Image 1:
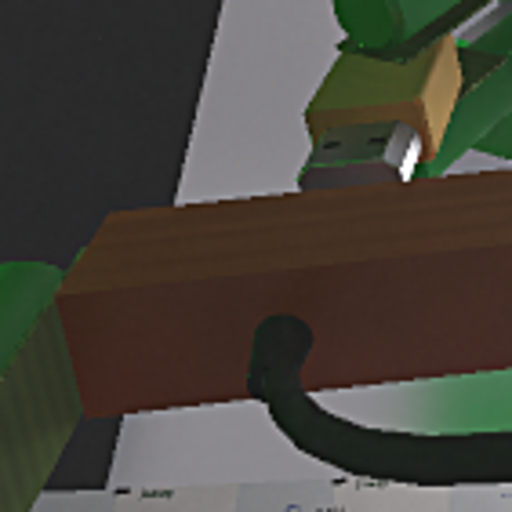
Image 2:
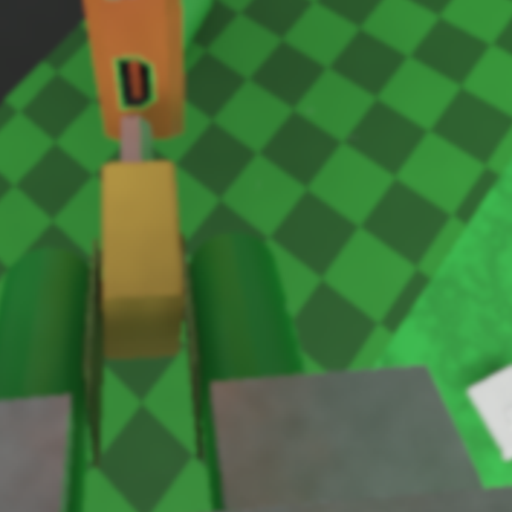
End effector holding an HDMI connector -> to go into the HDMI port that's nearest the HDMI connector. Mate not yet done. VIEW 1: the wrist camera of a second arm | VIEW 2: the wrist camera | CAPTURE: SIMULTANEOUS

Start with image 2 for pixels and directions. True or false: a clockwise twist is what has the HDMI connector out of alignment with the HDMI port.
True

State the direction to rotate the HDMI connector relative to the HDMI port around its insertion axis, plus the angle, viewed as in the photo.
counterclockwise, 4°

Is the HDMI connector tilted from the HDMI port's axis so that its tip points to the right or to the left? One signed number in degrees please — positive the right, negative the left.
-2

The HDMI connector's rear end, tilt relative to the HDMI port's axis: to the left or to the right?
right

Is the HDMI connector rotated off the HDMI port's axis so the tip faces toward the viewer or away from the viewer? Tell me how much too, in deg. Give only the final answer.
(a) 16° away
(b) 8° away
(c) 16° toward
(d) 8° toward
b

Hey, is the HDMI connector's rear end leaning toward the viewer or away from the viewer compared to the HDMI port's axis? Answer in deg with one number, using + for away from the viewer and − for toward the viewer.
-8

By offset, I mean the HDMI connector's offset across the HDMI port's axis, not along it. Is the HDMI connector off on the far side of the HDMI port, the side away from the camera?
No

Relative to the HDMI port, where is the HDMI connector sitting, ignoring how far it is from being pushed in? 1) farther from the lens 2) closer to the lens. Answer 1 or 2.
2
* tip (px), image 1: (348, 177)
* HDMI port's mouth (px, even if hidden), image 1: (315, 239)
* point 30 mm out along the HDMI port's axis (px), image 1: (357, 107)
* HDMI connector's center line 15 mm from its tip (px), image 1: (380, 112)
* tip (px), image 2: (135, 143)
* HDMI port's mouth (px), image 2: (135, 83)
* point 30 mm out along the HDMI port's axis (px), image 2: (136, 262)
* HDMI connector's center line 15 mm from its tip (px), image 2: (139, 231)
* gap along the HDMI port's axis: 12 mm
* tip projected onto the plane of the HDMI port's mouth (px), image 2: (135, 77)
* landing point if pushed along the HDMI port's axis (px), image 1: (330, 237)
